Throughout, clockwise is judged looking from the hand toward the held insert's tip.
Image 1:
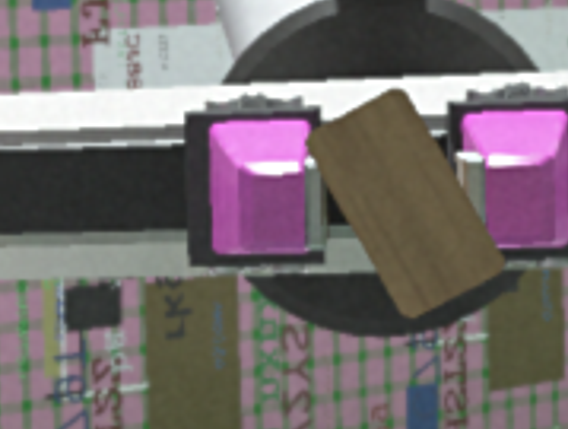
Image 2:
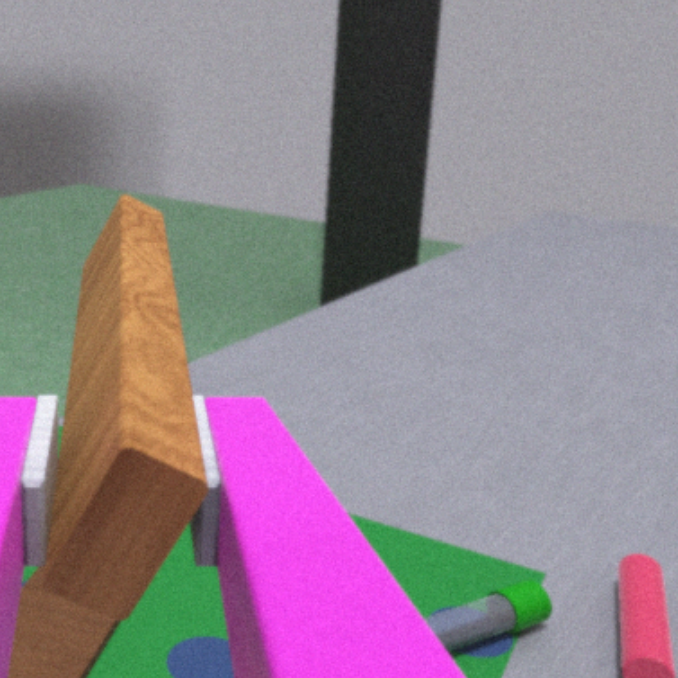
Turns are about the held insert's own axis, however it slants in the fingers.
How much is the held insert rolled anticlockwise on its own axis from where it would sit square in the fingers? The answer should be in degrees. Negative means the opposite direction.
-27.6
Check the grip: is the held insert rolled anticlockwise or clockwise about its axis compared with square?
clockwise
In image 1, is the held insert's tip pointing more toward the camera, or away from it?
toward
